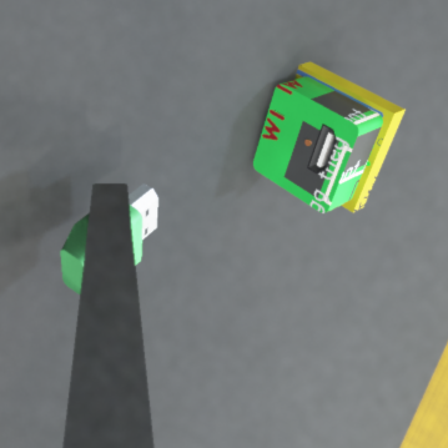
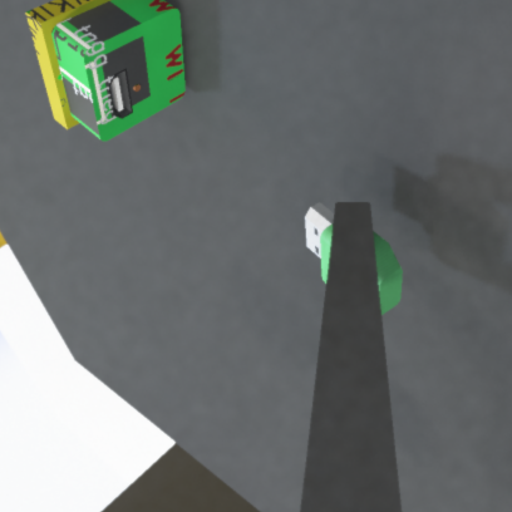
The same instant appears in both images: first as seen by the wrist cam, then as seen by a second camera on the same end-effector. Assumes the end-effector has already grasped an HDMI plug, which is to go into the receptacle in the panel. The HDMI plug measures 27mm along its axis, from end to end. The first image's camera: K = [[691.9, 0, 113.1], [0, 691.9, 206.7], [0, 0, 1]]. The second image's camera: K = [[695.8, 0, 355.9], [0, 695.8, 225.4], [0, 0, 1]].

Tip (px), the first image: [150, 208]
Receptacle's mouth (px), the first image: [322, 150]
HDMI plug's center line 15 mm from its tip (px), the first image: [109, 242]
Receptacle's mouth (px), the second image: [120, 96]
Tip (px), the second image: [312, 227]
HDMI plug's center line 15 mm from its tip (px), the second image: [353, 261]
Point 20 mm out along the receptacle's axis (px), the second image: [170, 134]
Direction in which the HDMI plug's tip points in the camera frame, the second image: [-0.66, -0.52, 0.55]
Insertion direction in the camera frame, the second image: [-0.76, -0.56, 0.32]
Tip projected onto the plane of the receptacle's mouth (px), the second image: [133, 90]
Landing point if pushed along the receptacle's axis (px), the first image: [312, 143]

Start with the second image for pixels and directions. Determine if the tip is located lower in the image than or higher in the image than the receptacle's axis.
Higher

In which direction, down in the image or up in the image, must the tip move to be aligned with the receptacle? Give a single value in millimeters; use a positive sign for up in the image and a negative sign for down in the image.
-3

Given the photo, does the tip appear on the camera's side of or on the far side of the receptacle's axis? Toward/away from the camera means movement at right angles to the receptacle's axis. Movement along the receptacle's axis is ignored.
Far side

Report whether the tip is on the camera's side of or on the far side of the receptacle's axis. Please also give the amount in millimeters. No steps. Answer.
3 mm to the far side

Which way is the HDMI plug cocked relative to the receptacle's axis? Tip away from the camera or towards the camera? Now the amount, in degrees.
14 degrees away

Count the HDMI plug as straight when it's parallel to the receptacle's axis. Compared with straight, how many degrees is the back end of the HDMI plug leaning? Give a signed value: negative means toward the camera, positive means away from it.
-14°
